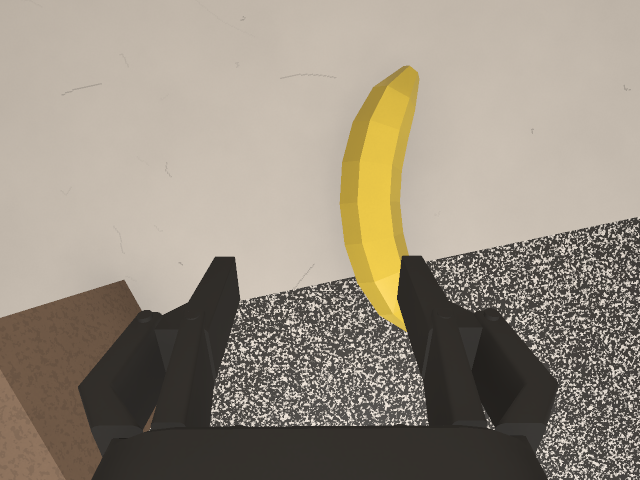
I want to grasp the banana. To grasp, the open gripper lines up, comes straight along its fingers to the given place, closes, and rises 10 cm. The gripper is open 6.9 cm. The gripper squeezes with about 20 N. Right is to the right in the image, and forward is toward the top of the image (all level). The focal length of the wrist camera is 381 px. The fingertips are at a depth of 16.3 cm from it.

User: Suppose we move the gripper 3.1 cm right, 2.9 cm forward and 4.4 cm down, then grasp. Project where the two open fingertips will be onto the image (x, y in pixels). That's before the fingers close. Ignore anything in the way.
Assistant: [312, 212] and [439, 211]

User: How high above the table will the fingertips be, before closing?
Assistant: 1.2 cm

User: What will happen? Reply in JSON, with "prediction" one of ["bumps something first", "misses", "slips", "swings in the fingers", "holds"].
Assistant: {"prediction": "holds"}
